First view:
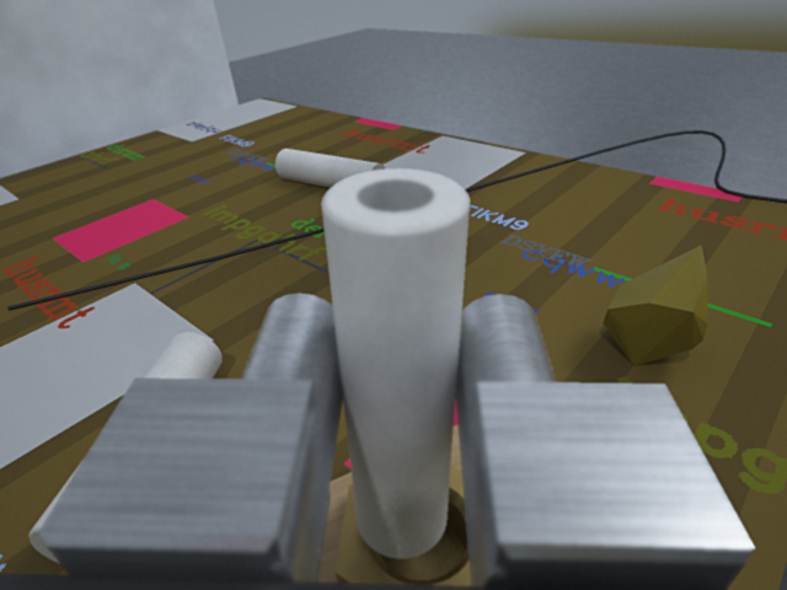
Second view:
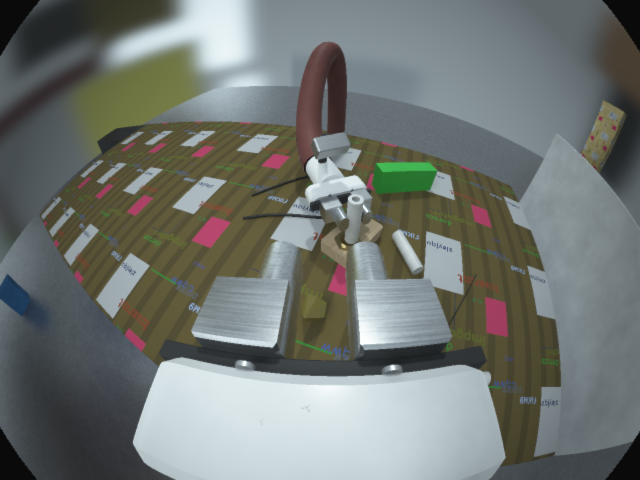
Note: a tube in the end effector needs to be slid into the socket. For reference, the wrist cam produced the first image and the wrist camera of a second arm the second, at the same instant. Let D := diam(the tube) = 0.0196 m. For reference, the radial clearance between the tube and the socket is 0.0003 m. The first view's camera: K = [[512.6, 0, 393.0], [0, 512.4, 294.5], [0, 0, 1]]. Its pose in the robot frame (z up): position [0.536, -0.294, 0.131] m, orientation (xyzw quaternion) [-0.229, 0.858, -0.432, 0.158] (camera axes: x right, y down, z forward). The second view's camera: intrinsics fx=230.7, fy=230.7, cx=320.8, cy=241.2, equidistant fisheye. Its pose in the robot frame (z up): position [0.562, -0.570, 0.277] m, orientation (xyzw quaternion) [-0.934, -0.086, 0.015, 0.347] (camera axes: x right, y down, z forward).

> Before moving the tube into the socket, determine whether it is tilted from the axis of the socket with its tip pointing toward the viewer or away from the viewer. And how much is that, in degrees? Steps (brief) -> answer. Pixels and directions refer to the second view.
Tip at (351, 238)
50 mm back along its center line: (354, 213)
If it were straight, that would be at (356, 213)
The difference has a component of 0.7 px toward the viewer
At about 0.51 px/mm, that's 0.7 / 0.51 = 1.4 mm
Its back end leans asin(1.4 / 50) = 2° that way, so its tip points away from the viewer
Answer: Away, 2 degrees
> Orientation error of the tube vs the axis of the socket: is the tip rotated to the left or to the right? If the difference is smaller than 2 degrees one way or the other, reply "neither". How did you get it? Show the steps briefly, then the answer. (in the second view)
Tip at (351, 238)
50 mm back along its center line: (354, 213)
If it were straight, that would be at (356, 213)
The difference has a component of 1.7 px to the left
At about 0.77 px/mm, that's 1.7 / 0.77 = 2.2 mm
Its back end leans asin(2.2 / 50) = 3° that way, so its tip points to the right
Answer: Right
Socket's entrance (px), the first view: (421, 528)
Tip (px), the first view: (401, 513)
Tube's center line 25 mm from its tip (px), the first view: (400, 438)
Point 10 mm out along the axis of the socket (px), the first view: (419, 501)
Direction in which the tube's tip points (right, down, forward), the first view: [0.02, 0.81, 0.58]
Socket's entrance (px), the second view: (348, 239)
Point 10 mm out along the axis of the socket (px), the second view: (348, 234)
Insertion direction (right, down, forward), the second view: [-0.03, 0.65, 0.76]
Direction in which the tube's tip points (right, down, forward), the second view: [0.02, 0.64, 0.77]
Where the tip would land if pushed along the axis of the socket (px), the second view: (351, 239)
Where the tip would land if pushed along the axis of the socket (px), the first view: (402, 519)
